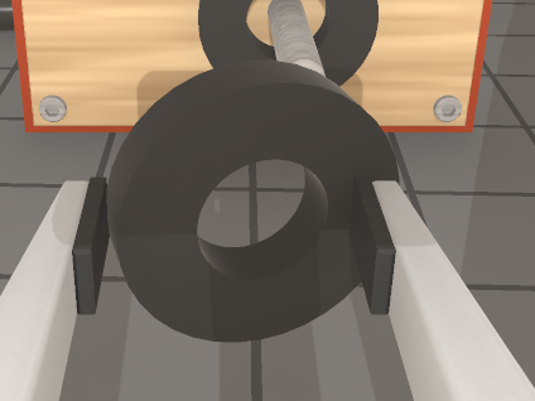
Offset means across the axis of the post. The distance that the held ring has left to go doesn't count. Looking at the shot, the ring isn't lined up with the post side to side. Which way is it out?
Left

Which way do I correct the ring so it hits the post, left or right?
right

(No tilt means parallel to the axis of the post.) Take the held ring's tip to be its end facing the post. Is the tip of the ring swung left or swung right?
It's swung left.

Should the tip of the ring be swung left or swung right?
It should be swung right.

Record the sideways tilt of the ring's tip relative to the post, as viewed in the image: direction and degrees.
Left, 16°

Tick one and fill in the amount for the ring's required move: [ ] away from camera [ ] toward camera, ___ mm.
Away from camera, 3.1 mm

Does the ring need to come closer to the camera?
No.

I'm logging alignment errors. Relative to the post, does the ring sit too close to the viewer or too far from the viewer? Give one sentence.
It sits too close to the viewer.
